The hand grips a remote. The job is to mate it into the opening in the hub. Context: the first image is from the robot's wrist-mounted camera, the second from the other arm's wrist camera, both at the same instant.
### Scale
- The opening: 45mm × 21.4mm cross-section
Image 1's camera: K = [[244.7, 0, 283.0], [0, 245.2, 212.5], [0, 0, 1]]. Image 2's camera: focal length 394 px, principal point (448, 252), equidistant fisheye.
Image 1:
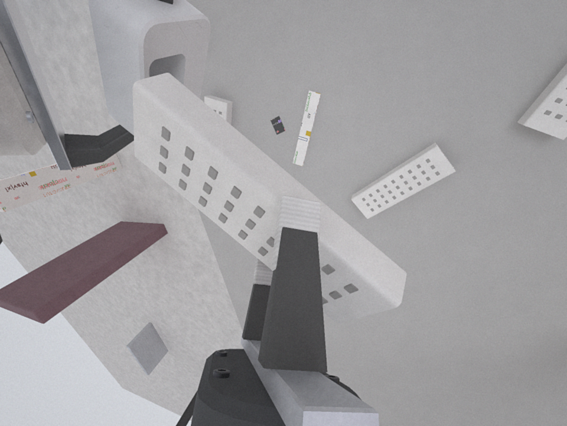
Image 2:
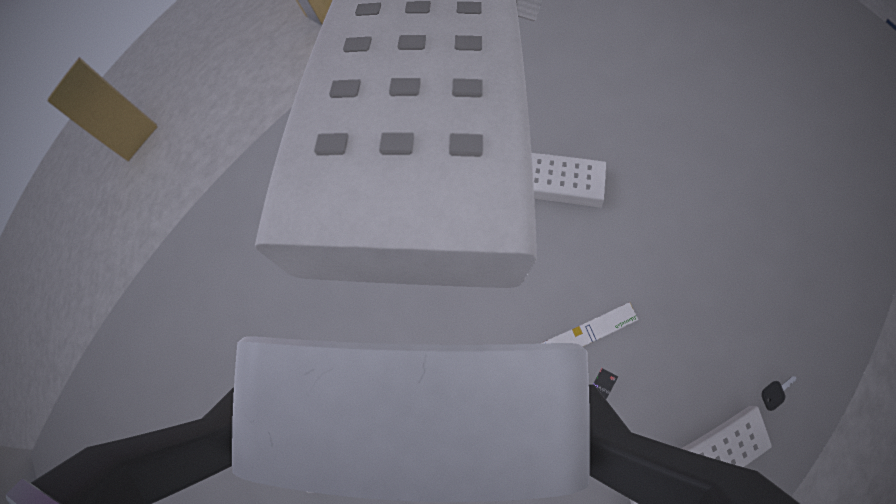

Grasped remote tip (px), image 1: (151, 118)
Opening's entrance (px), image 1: (167, 99)
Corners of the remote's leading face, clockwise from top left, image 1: (132, 81), (171, 71), (164, 143), (134, 158)
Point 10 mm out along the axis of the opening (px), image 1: (182, 111)
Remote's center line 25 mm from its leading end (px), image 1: (194, 154)
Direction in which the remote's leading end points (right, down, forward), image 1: [-0.77, -0.64, -0.02]
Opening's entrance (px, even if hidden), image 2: (428, 351)
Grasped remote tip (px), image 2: (394, 268)
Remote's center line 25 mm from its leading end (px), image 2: (408, 137)
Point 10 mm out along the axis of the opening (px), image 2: (429, 302)
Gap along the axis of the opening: 11.0 mm
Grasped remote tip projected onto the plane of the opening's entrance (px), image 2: (391, 339)
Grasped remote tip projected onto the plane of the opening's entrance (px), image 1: (132, 103)

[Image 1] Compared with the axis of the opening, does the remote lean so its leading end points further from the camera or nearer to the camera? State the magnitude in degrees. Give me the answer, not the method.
2° nearer

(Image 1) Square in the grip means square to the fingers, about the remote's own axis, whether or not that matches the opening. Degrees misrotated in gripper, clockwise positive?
+17°

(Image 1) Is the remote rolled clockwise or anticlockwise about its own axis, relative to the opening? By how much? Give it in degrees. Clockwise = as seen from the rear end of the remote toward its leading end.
1° clockwise

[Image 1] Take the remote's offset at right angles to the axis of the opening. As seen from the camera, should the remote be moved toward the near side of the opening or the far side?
far

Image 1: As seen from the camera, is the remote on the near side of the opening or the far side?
near

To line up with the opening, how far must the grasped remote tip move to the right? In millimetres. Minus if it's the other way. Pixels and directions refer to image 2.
6.4

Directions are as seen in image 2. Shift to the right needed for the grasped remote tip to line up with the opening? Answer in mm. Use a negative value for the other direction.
6.4
